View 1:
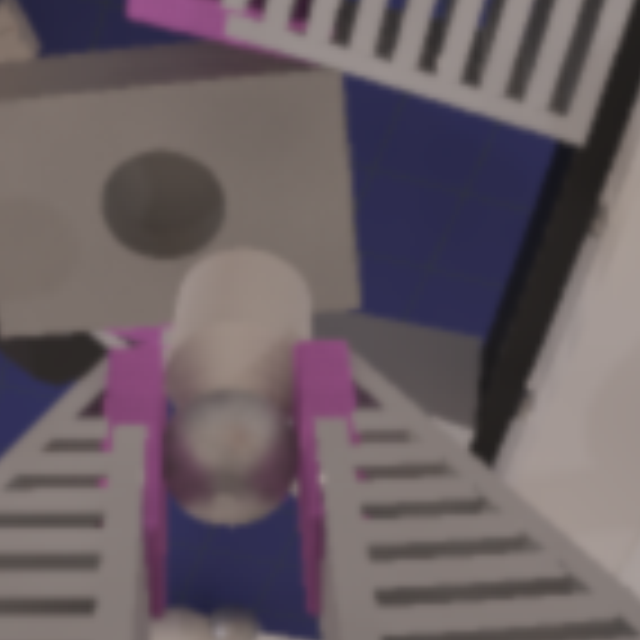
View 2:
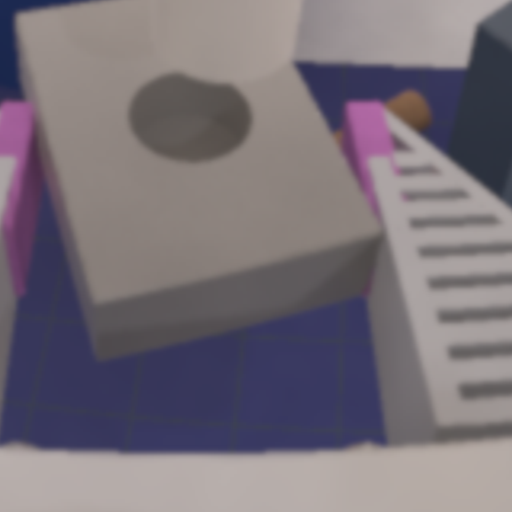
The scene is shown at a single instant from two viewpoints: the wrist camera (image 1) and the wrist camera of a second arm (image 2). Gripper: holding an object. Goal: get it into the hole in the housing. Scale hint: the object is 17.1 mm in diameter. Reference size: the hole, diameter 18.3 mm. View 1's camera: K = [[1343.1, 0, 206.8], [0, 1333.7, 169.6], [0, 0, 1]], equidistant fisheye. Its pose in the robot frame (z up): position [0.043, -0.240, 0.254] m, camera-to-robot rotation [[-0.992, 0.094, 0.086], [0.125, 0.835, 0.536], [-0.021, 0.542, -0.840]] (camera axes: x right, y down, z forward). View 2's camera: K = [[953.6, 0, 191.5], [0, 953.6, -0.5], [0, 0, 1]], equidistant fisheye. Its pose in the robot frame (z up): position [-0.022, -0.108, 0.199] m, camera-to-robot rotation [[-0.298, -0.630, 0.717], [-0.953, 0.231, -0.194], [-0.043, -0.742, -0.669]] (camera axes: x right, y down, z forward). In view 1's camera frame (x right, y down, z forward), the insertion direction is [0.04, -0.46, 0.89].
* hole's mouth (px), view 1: (163, 206)
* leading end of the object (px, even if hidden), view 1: (244, 303)
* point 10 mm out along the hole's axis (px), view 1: (158, 240)
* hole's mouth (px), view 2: (190, 114)
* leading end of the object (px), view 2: (223, 37)
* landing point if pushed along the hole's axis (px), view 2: (208, 178)
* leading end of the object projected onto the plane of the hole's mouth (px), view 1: (247, 205)
